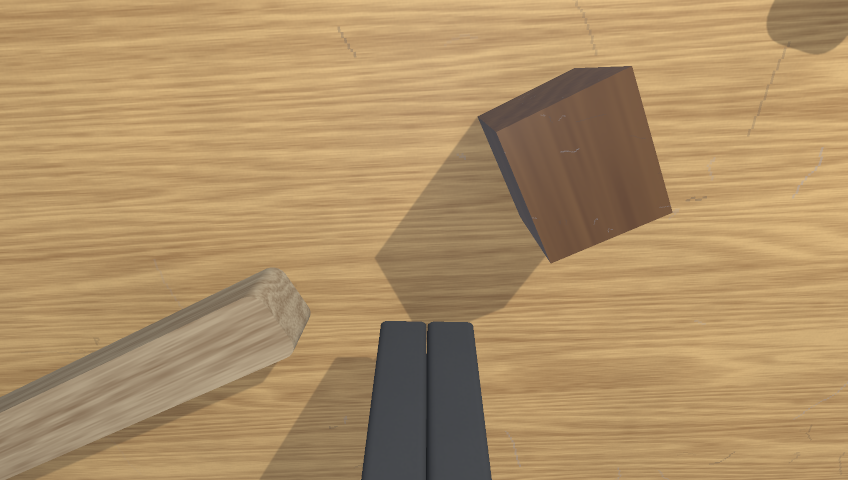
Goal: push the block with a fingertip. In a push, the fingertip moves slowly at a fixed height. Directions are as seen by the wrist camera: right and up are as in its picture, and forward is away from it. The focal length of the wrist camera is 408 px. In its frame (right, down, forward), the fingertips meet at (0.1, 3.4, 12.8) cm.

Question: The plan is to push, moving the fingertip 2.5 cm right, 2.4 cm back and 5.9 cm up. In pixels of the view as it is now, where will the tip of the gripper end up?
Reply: (526, 137)

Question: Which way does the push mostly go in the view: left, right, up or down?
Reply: up

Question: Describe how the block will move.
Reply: It slides, and turns clockwise by about 20° (seen from above).

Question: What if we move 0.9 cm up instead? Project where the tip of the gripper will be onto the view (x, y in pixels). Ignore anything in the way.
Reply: (426, 317)

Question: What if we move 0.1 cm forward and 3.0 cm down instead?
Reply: (426, 442)
